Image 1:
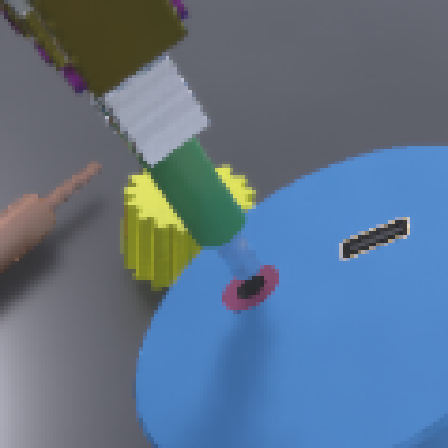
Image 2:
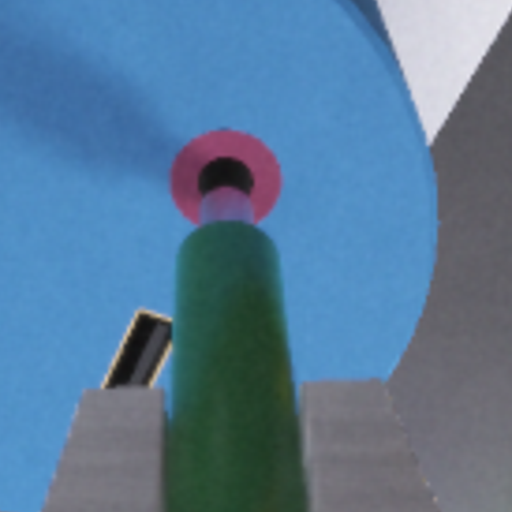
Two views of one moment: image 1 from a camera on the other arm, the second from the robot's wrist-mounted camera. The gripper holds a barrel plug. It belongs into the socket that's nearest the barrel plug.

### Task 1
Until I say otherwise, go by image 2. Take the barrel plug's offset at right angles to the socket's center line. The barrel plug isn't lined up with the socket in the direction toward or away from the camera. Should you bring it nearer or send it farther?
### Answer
Nearer
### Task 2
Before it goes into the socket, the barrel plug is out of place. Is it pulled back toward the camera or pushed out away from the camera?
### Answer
Pushed out
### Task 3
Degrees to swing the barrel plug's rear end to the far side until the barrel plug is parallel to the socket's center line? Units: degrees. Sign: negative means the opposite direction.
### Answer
0
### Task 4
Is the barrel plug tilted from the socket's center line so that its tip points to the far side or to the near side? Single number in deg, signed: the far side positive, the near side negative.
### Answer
0
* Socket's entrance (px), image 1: [250, 287]
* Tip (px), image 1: [250, 272]
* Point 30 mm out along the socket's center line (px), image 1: [166, 164]
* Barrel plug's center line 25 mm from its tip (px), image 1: [180, 169]
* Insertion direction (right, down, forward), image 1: [0.48, 0.63, 0.61]
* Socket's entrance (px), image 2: [225, 182]
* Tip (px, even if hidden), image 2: [225, 208]
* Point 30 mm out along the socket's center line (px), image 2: [232, 361]
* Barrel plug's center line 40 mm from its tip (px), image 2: [235, 484]
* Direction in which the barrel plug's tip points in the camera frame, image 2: [-0.02, -0.64, 0.77]
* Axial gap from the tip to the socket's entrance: 2.7 mm
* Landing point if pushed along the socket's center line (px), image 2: [225, 195]
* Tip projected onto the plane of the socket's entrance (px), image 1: [257, 282]
